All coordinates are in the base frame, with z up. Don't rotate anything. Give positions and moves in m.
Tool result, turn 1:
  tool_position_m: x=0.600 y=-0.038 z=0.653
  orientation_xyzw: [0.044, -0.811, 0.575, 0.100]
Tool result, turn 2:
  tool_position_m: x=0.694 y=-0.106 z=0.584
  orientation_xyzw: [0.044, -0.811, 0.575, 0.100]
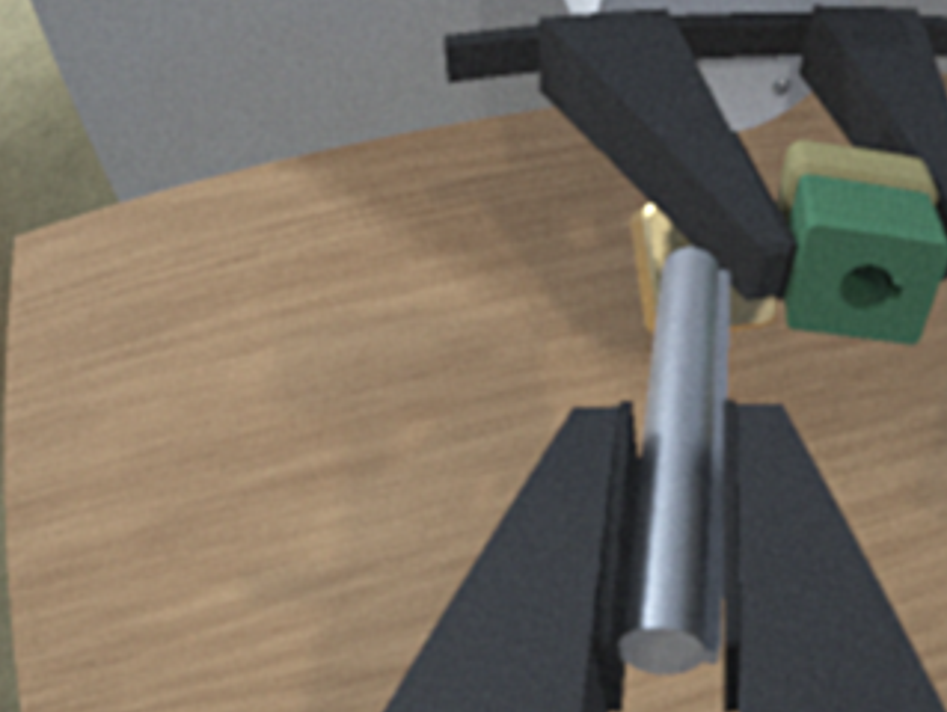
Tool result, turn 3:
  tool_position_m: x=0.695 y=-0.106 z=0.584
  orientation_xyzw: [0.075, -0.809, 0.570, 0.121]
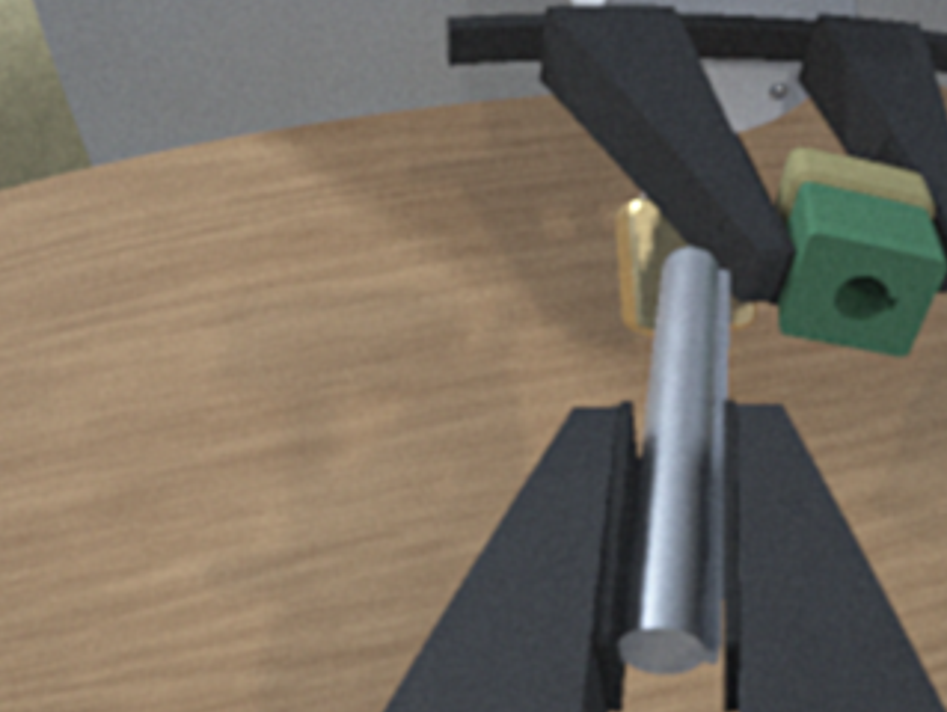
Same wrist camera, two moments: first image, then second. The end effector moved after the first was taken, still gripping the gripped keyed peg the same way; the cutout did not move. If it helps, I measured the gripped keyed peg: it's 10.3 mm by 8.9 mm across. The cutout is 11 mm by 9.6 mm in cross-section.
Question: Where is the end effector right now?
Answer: x=0.695 y=-0.106 z=0.584

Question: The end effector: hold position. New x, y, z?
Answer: x=0.695 y=-0.106 z=0.584
